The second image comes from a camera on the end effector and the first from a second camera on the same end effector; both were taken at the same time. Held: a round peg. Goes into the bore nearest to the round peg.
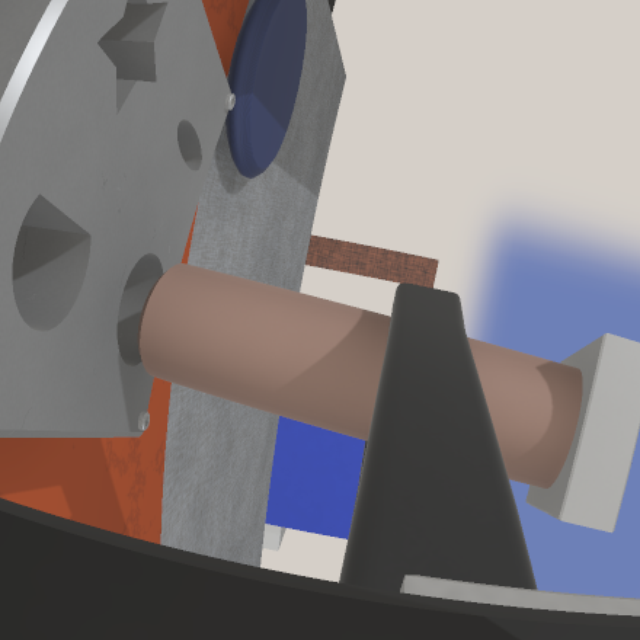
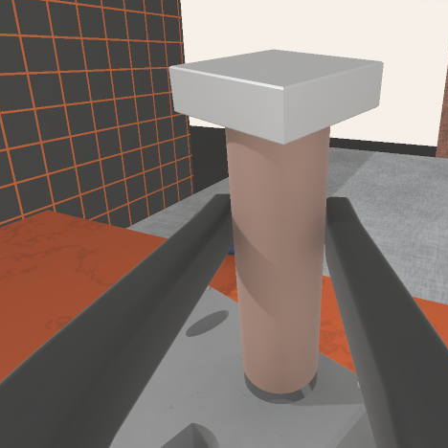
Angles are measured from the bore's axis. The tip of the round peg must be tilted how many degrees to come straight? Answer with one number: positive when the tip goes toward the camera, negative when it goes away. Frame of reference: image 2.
+8°
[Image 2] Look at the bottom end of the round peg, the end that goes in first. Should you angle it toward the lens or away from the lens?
toward
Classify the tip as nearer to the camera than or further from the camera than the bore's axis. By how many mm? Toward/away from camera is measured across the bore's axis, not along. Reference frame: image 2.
2.3 mm nearer
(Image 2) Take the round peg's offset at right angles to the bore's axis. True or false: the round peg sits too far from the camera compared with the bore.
False
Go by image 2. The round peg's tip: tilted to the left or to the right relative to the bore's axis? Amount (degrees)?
1° right
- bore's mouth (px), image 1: (142, 310)
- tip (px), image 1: (164, 318)
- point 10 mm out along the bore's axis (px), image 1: (175, 316)
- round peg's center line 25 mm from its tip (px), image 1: (248, 342)
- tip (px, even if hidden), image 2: (280, 362)
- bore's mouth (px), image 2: (280, 373)
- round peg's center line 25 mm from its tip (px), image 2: (279, 317)
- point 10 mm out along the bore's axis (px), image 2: (280, 354)
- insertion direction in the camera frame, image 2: [0.00, 0.95, 0.32]
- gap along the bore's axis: 7.8 mm
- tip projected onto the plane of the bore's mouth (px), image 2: (280, 377)
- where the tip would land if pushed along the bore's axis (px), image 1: (138, 313)
